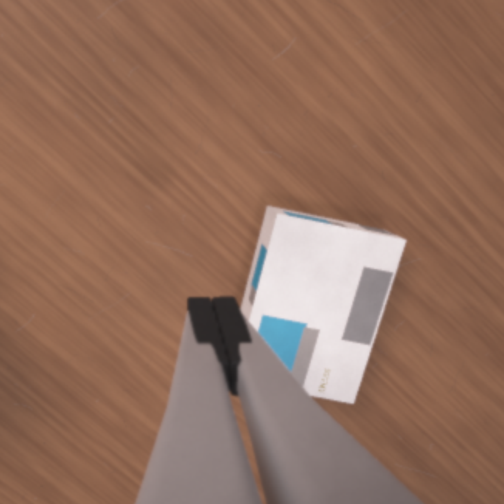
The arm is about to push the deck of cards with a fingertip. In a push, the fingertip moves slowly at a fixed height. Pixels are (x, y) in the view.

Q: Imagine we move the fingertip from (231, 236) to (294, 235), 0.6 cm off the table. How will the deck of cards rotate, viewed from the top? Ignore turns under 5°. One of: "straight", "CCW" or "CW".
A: CW
